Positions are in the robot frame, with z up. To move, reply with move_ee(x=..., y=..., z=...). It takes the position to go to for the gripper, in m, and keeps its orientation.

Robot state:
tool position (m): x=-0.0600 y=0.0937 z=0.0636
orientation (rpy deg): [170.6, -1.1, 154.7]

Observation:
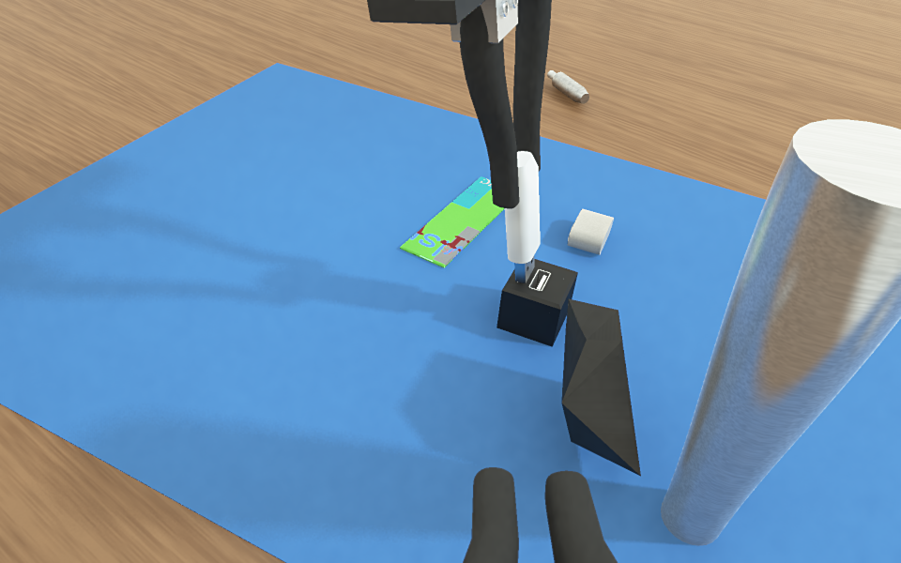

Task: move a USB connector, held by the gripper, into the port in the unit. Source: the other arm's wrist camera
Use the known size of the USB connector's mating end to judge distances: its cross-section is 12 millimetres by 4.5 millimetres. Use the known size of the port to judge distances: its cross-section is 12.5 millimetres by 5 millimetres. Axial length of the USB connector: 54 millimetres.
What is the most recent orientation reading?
[170.6, -1.1, 154.7]
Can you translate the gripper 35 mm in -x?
move_ee(x=-0.0950, y=0.0937, z=0.0636)
